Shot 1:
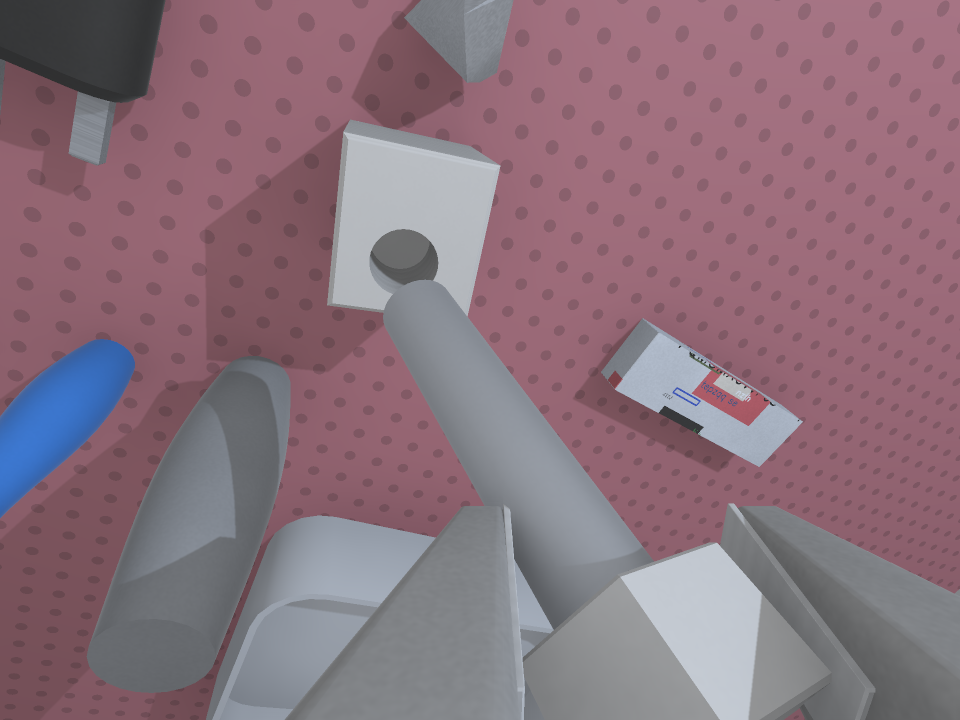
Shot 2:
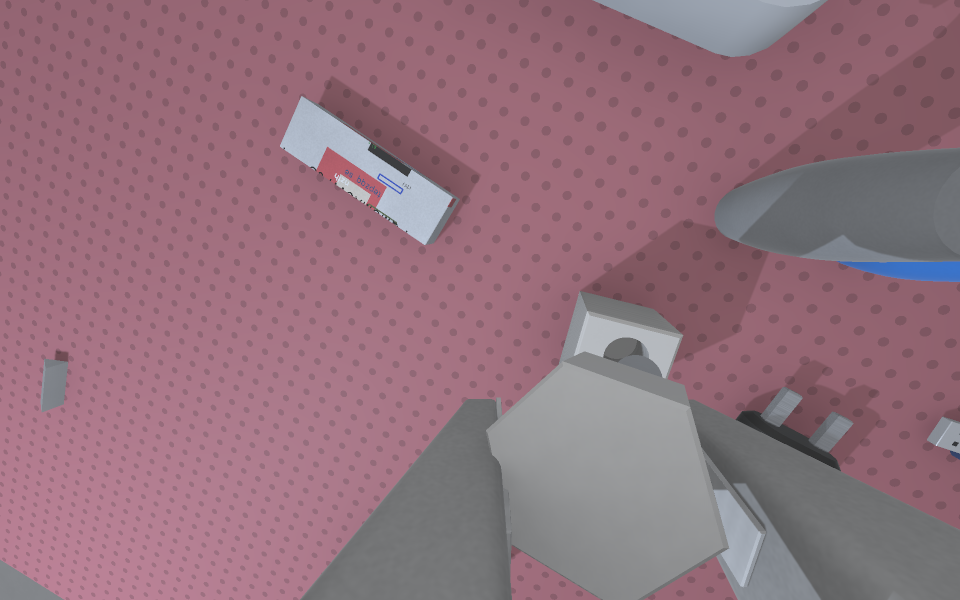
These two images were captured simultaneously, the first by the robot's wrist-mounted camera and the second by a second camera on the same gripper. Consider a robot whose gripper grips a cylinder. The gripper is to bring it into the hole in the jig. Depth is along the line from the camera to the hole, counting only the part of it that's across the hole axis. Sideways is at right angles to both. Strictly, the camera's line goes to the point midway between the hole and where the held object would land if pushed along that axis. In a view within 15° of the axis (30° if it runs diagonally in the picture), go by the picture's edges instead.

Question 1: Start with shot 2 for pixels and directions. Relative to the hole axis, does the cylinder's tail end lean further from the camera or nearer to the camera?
nearer
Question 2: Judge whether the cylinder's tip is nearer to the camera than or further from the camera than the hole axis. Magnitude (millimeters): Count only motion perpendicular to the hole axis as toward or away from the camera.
nearer, 2 mm
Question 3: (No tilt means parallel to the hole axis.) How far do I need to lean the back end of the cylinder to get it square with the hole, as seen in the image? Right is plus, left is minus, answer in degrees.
7°
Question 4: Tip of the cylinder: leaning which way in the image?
Right
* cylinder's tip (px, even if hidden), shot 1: (414, 306)
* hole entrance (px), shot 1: (404, 263)
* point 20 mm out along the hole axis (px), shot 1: (409, 292)
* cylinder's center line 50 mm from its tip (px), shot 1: (541, 499)
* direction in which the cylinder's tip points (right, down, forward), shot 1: [-0.43, -0.61, 0.67]
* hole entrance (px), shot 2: (625, 358)
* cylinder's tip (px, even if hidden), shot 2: (637, 377)
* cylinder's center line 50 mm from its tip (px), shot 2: (620, 415)
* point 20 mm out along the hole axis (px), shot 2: (637, 380)
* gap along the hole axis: 23 mm
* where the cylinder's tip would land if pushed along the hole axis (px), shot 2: (624, 353)
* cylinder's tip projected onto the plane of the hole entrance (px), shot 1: (407, 271)
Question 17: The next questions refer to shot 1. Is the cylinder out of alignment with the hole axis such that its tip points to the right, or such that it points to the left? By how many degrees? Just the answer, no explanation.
left, 14 degrees
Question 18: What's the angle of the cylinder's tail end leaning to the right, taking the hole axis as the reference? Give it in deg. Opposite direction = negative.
14
